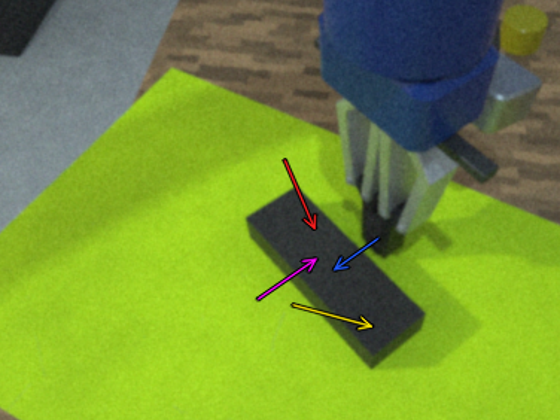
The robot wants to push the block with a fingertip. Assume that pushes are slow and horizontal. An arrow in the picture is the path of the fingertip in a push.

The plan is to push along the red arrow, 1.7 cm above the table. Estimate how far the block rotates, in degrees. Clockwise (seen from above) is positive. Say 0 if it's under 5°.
0

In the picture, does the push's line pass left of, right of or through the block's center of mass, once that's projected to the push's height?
Through it

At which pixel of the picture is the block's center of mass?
[331, 272]

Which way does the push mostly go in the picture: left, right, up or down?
down

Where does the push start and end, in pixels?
From [284, 160] to [314, 228]
